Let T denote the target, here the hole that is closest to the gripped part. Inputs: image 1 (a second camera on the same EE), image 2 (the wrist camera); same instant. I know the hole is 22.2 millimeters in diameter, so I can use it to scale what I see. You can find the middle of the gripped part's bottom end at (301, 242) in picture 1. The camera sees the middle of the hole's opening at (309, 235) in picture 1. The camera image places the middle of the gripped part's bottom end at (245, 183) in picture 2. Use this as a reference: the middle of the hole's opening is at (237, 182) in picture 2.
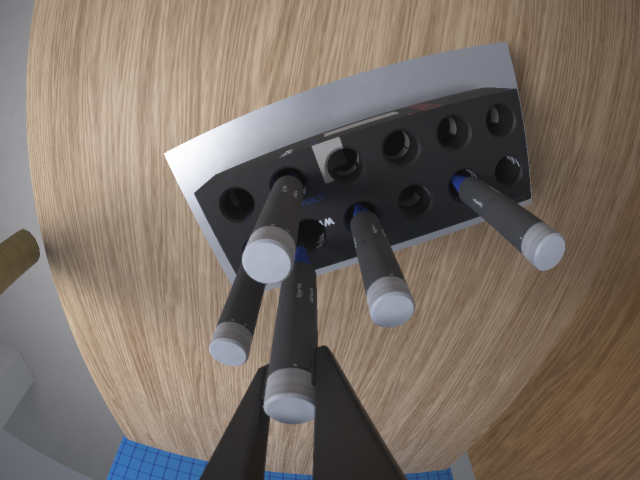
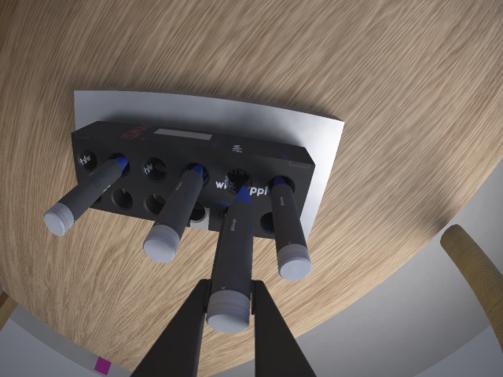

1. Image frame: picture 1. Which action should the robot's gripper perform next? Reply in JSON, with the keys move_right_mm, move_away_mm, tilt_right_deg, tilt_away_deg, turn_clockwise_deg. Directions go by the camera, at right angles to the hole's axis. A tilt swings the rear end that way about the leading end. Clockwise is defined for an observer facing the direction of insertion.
{"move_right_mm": 5.0, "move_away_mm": -3.9, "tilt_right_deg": -1, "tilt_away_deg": 1, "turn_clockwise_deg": 0}
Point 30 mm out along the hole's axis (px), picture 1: (308, 258)
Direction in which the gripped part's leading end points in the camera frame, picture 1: [-0.02, -0.42, 0.91]
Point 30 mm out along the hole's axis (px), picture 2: (235, 200)
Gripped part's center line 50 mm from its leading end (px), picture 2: (240, 218)
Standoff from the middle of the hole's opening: 2.9 mm
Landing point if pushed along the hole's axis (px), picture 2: (245, 181)
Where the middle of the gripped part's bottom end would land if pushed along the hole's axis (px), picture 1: (302, 240)

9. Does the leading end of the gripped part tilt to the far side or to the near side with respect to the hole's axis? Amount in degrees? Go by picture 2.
Near side, 1.0°

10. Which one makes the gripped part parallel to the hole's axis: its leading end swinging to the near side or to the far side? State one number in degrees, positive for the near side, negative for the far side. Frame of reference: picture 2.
-1.0
